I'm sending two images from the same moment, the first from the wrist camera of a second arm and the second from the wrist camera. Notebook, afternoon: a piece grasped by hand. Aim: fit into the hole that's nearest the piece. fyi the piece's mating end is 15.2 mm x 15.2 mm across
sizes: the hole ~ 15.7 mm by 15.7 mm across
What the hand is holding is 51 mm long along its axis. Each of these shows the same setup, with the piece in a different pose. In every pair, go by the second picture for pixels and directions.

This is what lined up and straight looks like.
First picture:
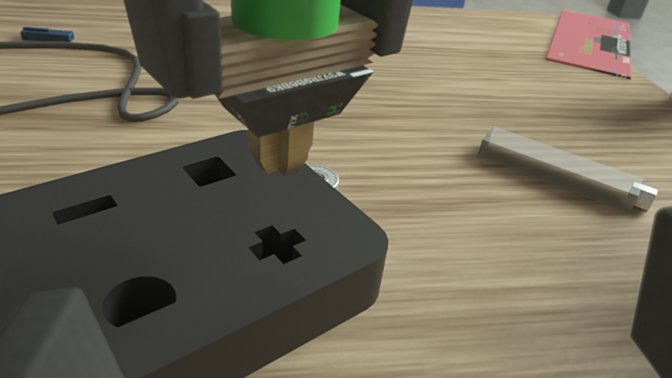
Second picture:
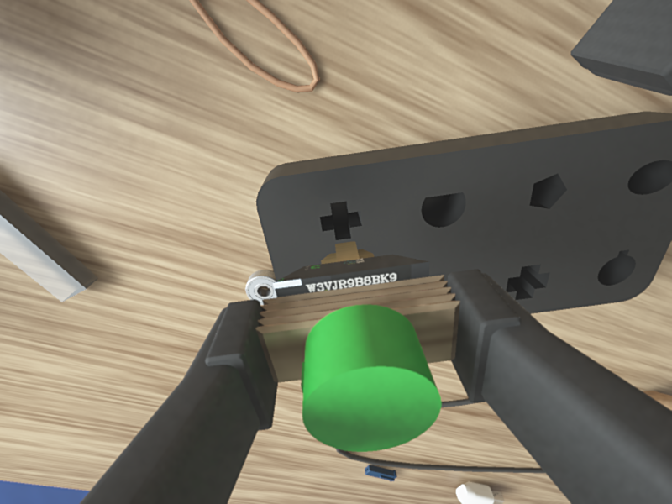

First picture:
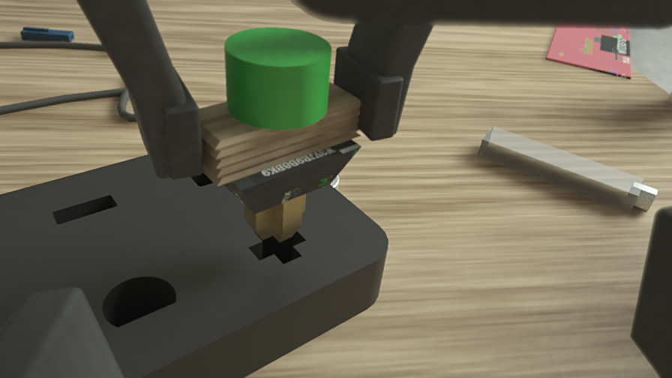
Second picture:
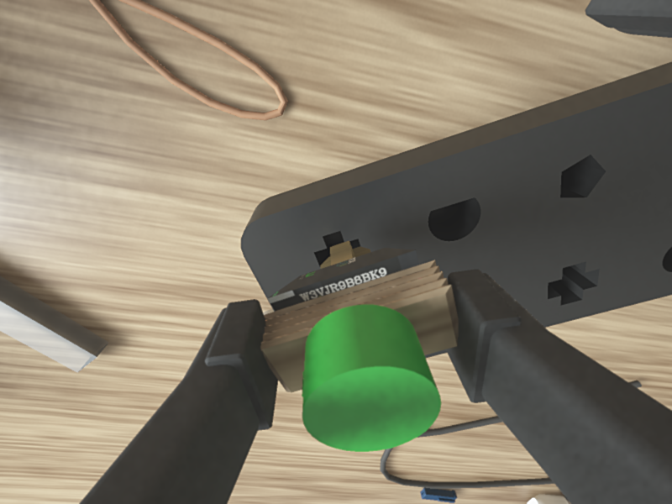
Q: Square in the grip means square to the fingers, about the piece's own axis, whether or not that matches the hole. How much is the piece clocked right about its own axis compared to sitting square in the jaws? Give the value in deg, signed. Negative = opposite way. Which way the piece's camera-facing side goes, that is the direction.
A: -12
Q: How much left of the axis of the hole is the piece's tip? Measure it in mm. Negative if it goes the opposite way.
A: -2.4
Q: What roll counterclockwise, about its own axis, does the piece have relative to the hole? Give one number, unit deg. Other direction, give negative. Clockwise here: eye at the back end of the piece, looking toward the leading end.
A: 2
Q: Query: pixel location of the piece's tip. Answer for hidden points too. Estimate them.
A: (346, 256)

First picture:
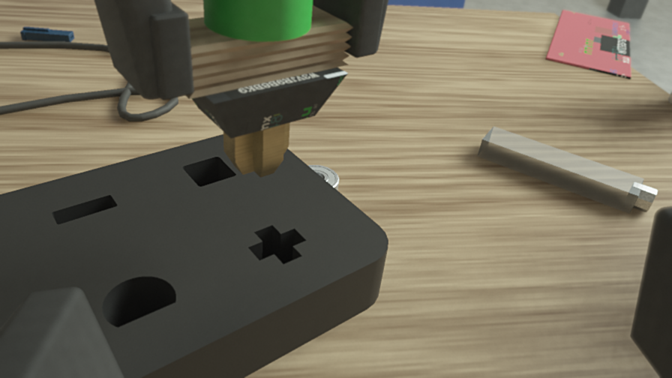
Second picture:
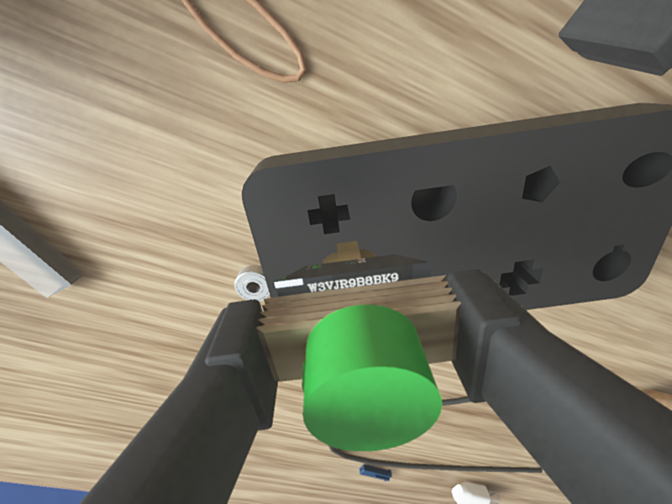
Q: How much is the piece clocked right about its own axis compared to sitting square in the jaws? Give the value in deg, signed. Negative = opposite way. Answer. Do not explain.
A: 0
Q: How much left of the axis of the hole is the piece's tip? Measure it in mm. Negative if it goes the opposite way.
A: -4.7
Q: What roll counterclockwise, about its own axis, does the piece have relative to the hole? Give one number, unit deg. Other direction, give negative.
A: 0
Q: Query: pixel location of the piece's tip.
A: (348, 256)

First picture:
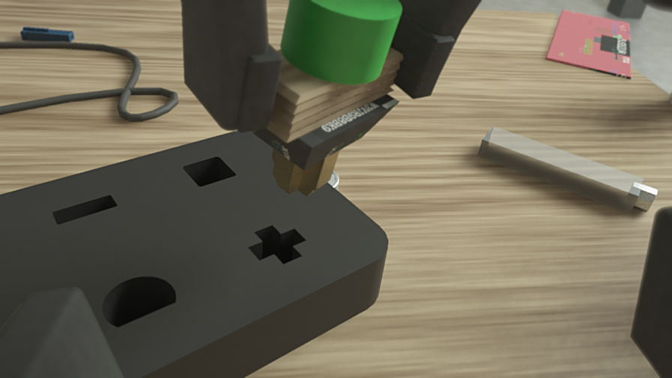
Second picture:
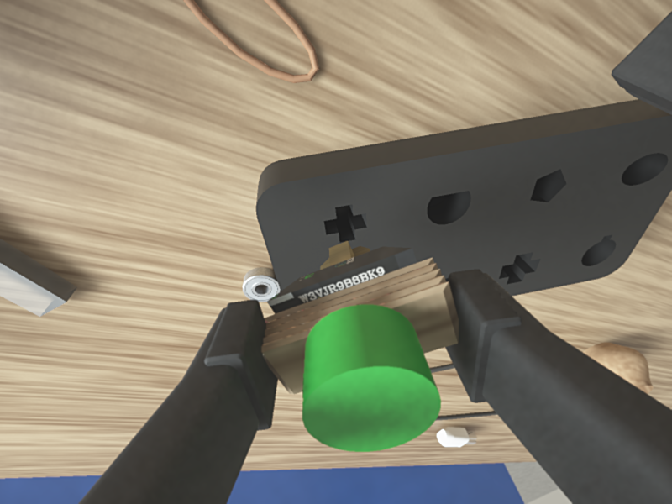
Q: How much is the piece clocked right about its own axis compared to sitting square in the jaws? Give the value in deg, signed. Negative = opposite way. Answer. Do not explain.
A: -15
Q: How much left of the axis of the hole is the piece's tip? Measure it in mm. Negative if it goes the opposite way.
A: 3.0
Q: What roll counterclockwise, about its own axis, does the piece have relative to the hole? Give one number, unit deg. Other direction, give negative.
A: 15
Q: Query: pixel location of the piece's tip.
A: (346, 256)

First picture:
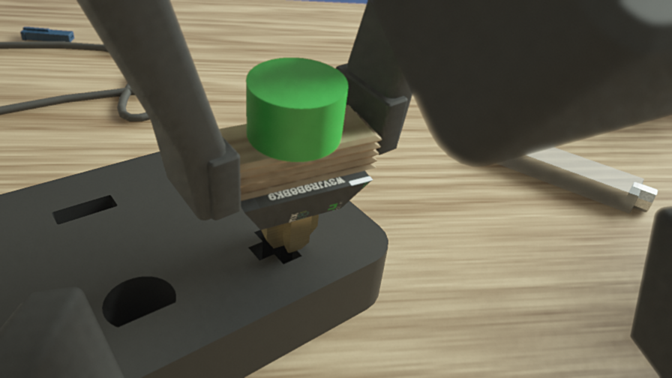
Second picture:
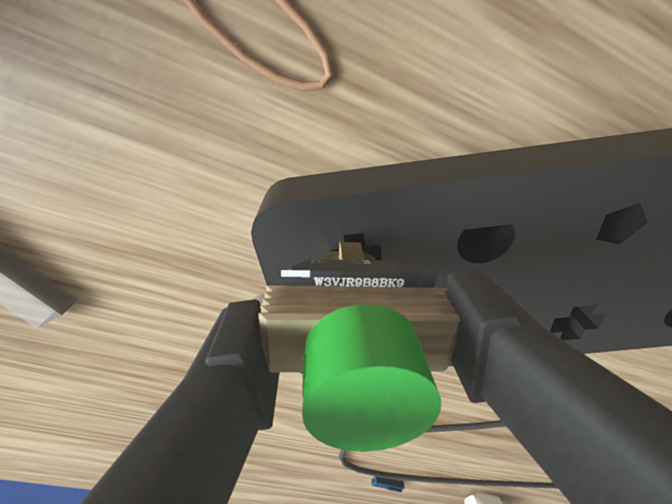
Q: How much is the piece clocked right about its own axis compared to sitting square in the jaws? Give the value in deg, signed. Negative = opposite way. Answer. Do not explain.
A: 10
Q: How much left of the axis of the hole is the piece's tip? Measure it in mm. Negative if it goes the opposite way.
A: 2.9
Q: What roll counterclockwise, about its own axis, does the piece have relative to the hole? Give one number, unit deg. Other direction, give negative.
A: -10
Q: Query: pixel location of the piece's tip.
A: (346, 256)

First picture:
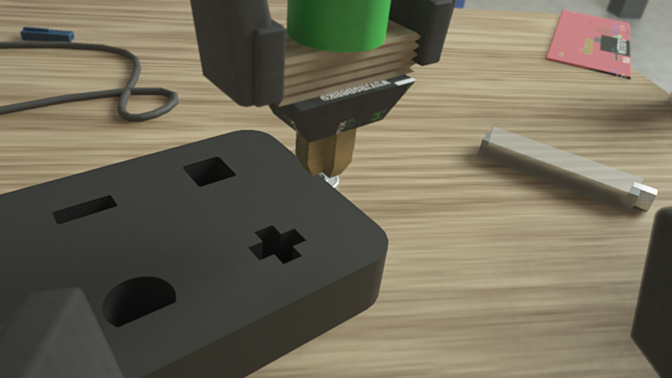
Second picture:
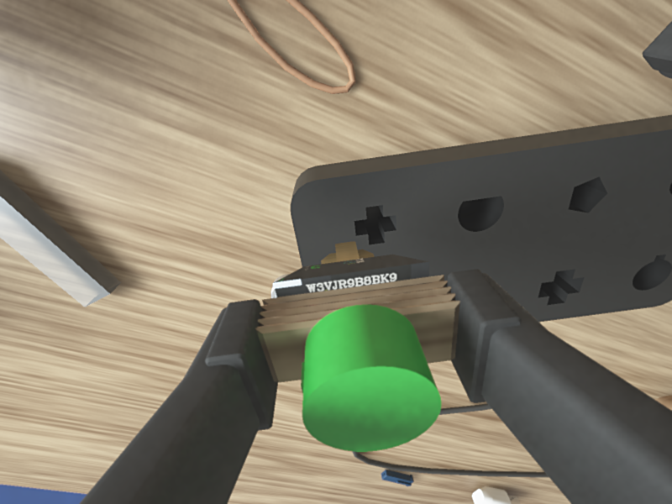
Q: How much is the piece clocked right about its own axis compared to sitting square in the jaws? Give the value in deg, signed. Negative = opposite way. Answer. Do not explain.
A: 0
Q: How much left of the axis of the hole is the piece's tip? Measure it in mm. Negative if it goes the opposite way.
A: 12.2
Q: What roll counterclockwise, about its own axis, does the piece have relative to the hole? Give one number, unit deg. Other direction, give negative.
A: 0
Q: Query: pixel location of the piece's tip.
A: (346, 256)
